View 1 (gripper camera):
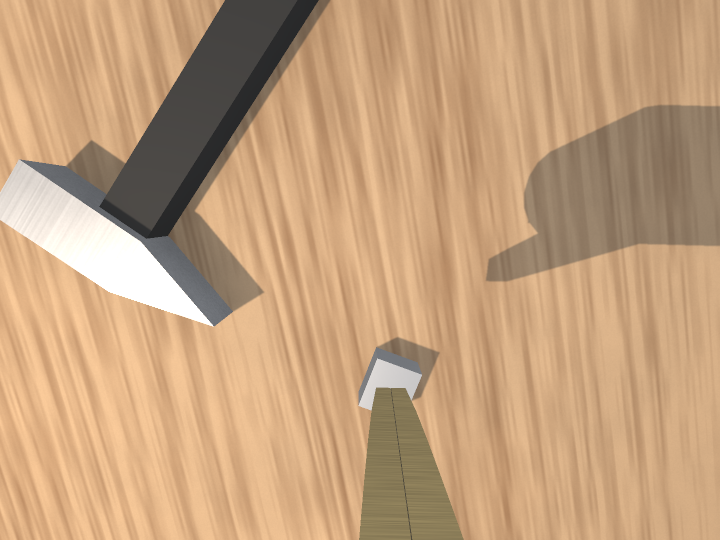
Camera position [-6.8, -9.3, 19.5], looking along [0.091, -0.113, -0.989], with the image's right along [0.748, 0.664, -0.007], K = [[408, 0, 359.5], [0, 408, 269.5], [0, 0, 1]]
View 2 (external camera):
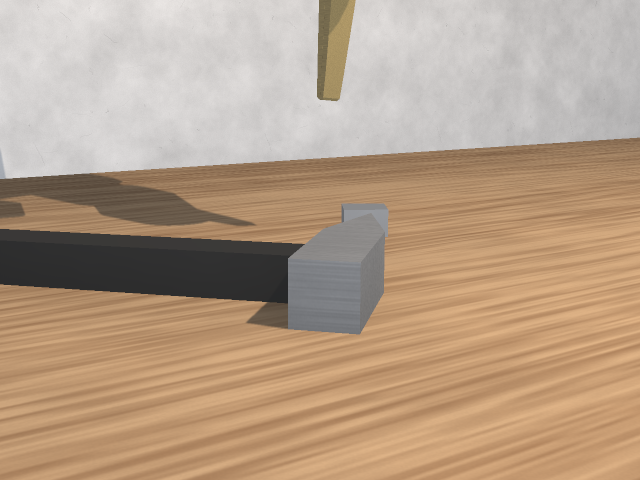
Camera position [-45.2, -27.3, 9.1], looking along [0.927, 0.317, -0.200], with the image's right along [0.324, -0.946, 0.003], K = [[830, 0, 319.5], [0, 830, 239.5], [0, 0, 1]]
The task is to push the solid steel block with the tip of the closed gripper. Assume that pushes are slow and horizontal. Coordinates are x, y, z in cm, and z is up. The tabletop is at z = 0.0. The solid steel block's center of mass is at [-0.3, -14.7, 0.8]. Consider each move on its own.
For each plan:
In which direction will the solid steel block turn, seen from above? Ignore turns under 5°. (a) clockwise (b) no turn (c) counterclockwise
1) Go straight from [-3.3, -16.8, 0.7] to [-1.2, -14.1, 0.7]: a
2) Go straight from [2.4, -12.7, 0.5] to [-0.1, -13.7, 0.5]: c
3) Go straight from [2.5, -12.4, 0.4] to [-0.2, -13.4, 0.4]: c
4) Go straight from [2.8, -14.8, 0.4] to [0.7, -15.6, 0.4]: a
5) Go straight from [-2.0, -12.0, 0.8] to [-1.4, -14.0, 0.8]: c
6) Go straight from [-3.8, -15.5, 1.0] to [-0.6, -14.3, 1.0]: a
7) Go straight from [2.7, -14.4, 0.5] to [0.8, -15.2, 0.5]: a
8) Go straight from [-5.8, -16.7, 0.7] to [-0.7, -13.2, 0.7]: a
